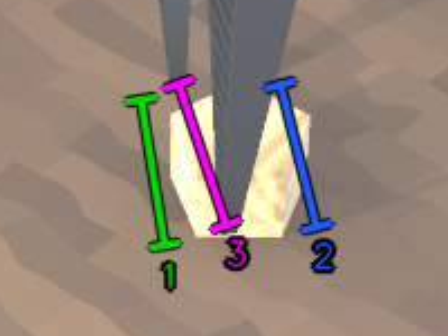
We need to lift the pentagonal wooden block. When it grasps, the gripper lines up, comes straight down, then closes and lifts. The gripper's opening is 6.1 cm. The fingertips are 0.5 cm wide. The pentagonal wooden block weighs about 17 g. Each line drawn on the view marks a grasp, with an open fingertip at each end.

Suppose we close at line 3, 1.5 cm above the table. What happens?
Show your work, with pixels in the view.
Open fingertips: (178, 84) and (226, 225)
Way in: clear.
The fingers overlap it by 1.0 cm from their tips.
Width at the pads: 2.9 cm
Once gripped, the pads press on it about 20° from head-on.
Weight: about 17 g
Center of mass: (239, 163), 1.0 cm horizontally from the middle of where it's gripped
The pads can hold that.
Answer: It's held firmly, and lifts cleanly.
